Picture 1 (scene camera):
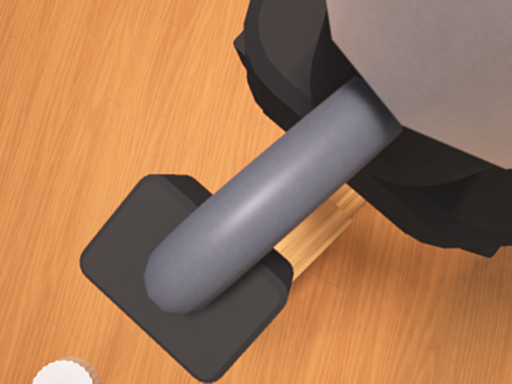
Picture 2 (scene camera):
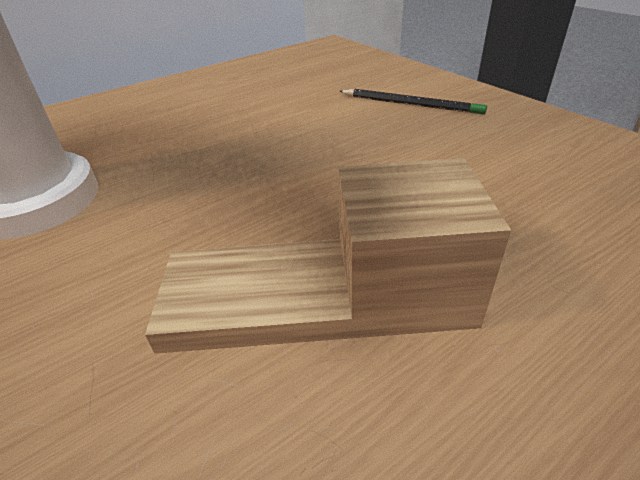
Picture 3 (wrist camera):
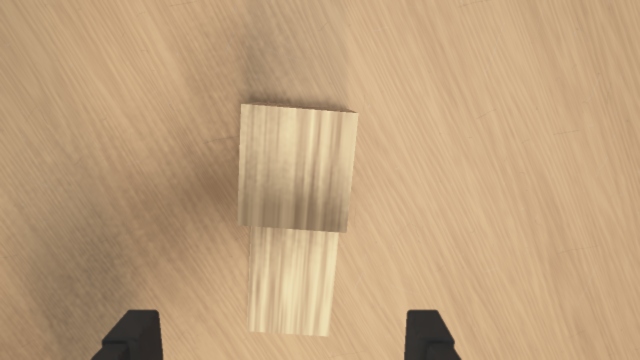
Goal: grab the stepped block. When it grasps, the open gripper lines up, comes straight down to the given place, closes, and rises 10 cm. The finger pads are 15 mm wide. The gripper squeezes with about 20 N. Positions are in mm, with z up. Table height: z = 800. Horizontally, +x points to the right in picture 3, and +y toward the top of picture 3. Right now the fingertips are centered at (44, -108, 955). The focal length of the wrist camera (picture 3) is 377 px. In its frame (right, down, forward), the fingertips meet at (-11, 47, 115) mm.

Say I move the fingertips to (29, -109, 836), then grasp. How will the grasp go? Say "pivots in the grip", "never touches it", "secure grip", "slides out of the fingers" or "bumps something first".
bumps something first

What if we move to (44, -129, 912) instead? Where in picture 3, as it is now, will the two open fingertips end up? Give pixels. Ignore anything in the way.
(207, 314) and (379, 314)

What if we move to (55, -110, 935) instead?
(216, 304) and (421, 304)

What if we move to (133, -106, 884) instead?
(401, 240) and (552, 240)

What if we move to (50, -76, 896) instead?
(222, 186) and (391, 187)
